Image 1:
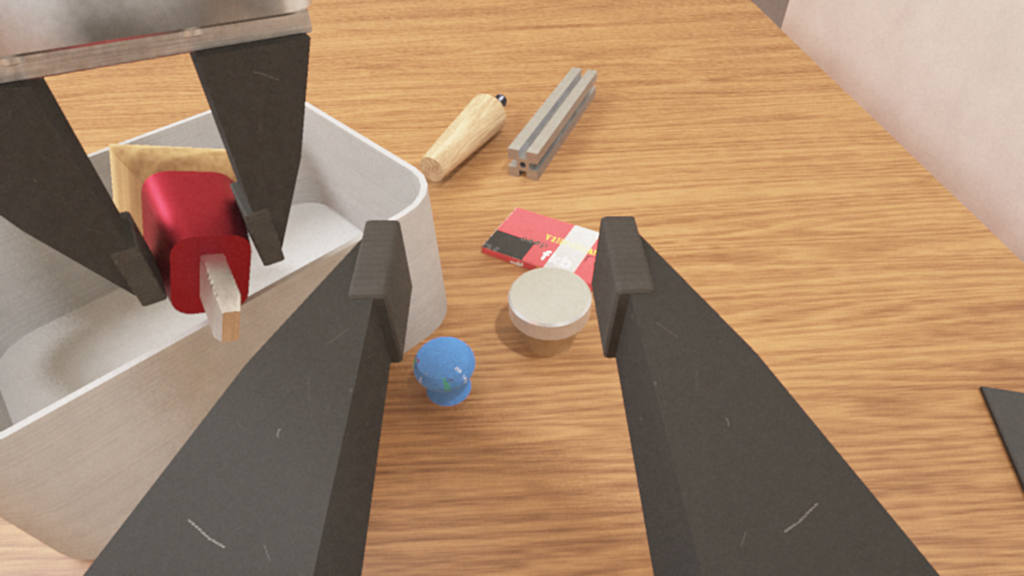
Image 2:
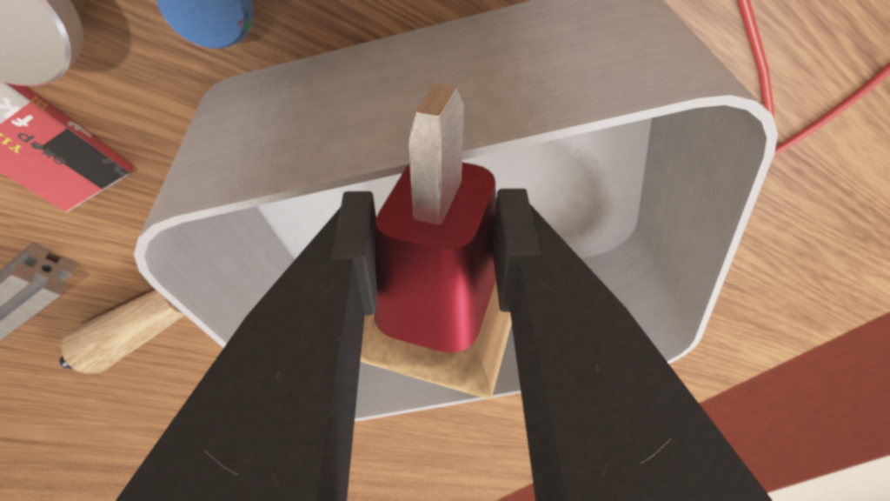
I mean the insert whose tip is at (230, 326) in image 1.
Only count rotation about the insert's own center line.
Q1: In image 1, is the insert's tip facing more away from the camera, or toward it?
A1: toward

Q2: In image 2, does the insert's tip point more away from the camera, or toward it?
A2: toward

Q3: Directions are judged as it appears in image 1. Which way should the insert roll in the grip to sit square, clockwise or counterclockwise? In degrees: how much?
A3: 19° counterclockwise
